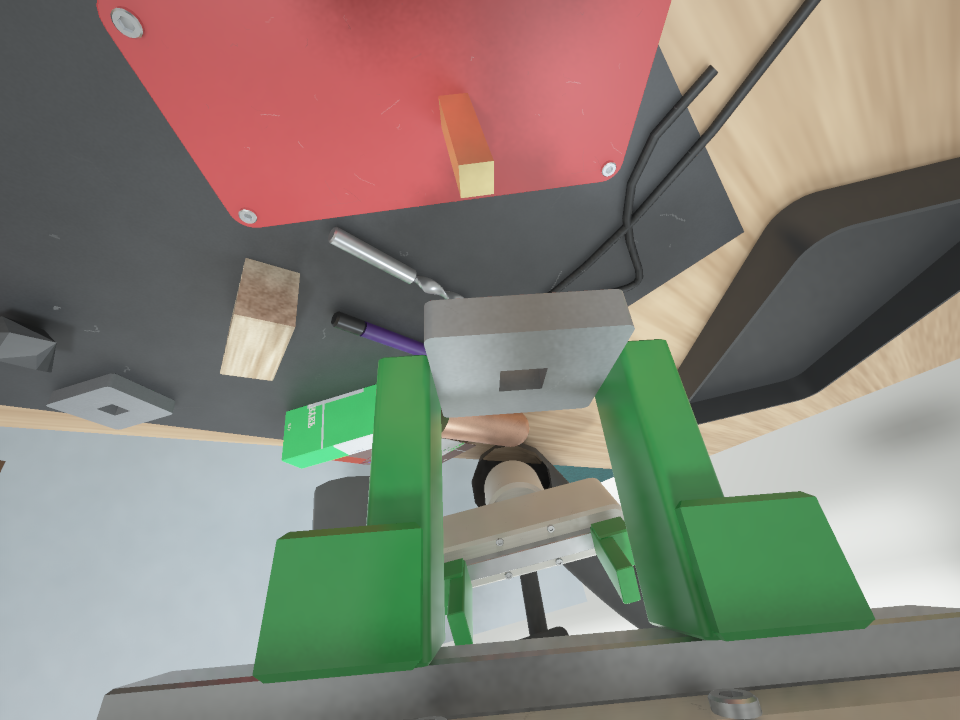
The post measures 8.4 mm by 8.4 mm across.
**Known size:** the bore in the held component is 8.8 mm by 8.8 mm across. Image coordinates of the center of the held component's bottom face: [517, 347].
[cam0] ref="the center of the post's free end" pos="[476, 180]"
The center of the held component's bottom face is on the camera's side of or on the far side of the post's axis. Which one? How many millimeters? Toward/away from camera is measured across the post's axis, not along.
far side, 9.9 mm
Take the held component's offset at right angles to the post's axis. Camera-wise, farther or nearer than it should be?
Farther
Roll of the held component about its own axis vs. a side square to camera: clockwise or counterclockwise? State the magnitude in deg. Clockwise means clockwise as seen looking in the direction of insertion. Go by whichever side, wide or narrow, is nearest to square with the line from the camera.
clockwise, 8°
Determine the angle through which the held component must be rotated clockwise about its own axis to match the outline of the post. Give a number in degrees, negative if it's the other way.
0
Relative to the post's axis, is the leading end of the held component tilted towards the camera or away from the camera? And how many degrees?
towards, 1°
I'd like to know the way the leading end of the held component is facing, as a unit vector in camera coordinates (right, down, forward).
[-0.07, -0.87, 0.49]
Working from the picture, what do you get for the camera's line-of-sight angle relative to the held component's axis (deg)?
59°
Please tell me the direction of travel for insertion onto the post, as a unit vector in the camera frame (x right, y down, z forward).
[-0.19, -0.83, 0.53]
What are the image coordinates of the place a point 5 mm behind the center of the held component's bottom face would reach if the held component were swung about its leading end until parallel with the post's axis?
[523, 367]
